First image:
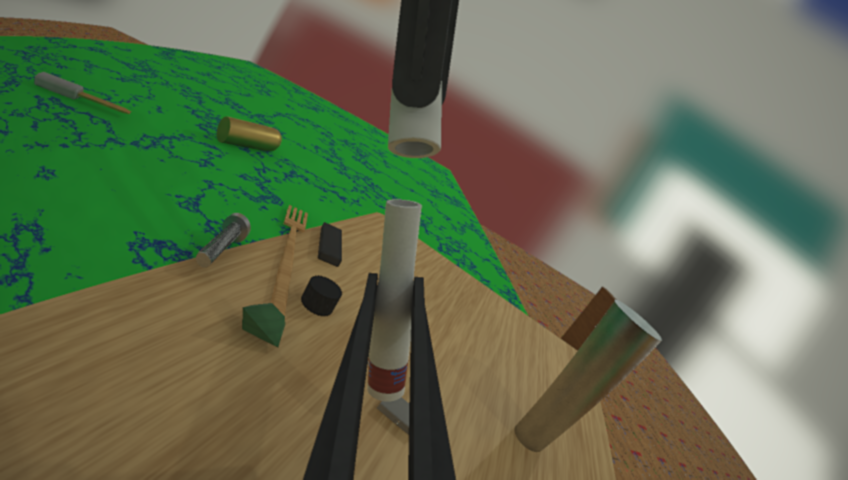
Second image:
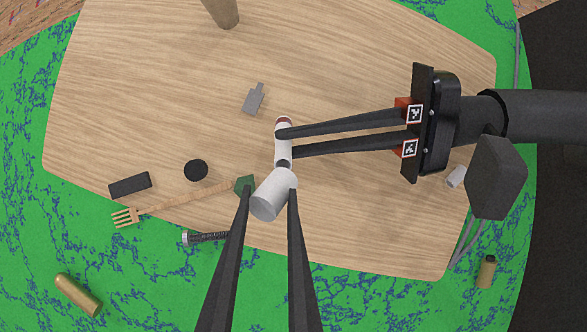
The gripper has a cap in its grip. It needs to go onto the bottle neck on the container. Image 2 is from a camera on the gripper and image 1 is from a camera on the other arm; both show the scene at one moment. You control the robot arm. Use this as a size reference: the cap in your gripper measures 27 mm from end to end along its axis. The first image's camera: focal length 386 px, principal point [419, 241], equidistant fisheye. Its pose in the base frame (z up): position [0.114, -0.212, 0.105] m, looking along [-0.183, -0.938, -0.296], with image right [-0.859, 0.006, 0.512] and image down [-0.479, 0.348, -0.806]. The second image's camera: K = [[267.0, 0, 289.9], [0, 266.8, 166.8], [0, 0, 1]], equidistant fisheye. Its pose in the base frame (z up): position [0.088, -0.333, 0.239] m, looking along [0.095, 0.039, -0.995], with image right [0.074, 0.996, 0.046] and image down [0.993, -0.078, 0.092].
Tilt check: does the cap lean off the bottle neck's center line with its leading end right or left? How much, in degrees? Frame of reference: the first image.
right, 4°

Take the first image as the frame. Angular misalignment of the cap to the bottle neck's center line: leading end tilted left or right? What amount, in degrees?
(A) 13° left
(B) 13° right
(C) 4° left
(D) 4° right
D

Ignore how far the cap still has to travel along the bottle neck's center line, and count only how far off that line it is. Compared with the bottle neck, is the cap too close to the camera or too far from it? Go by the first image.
Too close

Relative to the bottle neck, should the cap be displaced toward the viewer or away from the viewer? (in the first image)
Away from the viewer

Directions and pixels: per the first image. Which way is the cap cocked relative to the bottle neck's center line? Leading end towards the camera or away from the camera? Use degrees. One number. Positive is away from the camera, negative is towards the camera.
-26

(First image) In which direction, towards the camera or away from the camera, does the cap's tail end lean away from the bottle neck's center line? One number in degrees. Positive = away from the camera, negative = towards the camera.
+26
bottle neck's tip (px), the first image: [403, 203]
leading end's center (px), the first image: [414, 148]
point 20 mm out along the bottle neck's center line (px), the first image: [410, 141]
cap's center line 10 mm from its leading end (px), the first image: [415, 120]
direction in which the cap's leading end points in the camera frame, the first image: [-0.03, 0.99, -0.15]
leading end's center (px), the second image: [284, 179]
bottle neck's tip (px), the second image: [283, 165]
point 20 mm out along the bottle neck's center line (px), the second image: [282, 183]
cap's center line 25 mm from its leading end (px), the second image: [262, 207]
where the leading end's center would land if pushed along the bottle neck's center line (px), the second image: [284, 163]
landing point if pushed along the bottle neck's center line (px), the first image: [408, 204]
